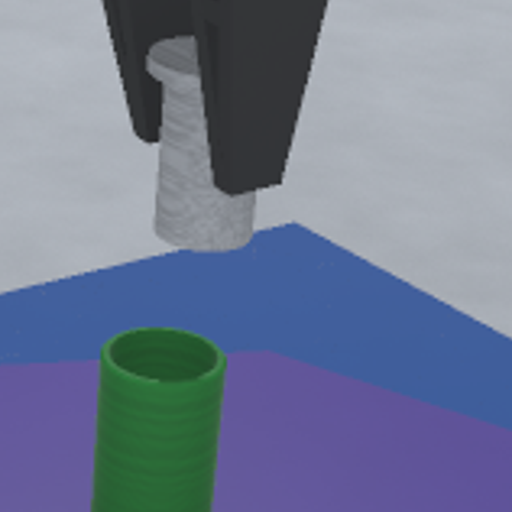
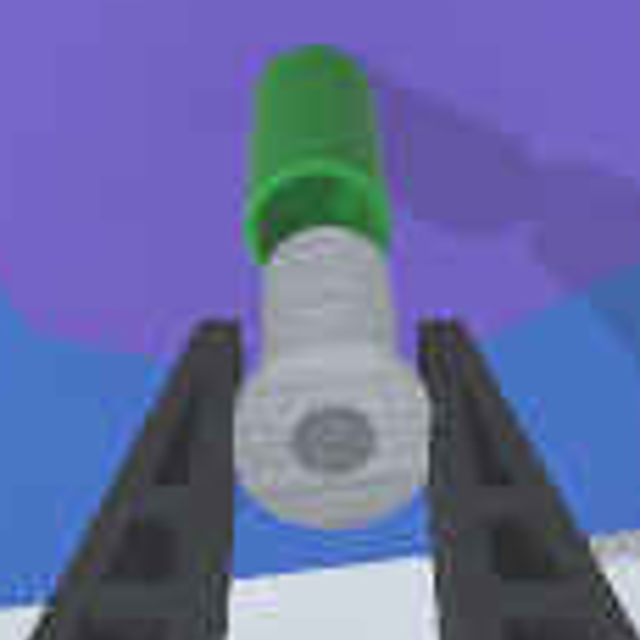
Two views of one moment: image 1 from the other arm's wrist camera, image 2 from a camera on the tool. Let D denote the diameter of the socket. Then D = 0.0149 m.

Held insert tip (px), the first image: (202, 231)
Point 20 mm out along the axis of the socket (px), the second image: (322, 333)
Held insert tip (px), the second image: (326, 283)
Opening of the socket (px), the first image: (163, 354)
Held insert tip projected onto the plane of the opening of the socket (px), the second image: (322, 198)
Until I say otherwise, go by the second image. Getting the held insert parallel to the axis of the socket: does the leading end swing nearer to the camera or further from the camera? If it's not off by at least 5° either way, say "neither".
neither
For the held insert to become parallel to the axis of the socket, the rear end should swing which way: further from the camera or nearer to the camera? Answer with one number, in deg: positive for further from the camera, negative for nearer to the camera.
0
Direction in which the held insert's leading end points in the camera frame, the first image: [-0.06, 0.89, 0.46]
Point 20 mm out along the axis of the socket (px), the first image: (174, 218)
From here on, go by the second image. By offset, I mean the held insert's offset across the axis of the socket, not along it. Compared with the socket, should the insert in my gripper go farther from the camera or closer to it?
It should go farther from the camera.
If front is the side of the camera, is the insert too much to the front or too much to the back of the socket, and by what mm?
Too much to the front, 4 mm.
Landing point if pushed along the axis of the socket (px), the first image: (192, 350)
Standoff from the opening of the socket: 18 mm
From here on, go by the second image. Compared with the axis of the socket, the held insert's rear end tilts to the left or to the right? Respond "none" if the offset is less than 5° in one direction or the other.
none
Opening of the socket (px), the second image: (318, 231)
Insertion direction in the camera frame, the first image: [-0.06, 0.89, 0.46]
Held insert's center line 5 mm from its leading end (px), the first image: (206, 196)
